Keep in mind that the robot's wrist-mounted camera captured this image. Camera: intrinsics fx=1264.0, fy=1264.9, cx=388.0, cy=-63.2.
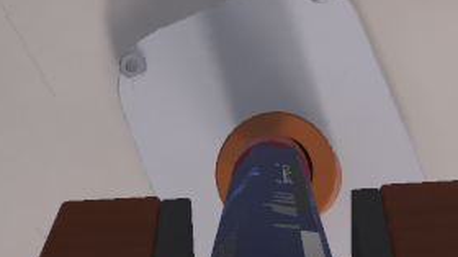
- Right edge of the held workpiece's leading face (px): (300, 170)
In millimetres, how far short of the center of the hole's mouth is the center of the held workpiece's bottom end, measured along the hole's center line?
Unclear from nearly end-on: probably 0 to 11 mm. A look from the side would help.
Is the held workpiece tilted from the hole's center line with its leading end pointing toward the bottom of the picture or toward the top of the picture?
Up
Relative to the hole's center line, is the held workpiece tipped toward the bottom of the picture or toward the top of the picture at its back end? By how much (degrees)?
7 degrees down
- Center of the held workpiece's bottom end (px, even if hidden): (270, 171)
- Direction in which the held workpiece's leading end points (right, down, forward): [-0.10, 0.08, 0.99]
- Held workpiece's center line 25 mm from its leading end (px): (271, 192)
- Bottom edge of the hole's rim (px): (274, 210)
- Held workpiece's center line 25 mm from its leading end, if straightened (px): (256, 167)
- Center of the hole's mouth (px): (275, 172)
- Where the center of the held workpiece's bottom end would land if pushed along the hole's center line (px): (273, 171)
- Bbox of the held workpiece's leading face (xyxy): [240, 140, 300, 201]
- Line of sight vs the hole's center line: 4 degrees
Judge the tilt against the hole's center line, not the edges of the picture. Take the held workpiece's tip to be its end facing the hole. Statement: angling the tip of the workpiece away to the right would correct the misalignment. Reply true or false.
true
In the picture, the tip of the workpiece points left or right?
left
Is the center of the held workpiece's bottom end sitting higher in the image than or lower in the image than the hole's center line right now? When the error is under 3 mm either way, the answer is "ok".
ok
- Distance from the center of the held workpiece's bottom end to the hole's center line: 0 mm
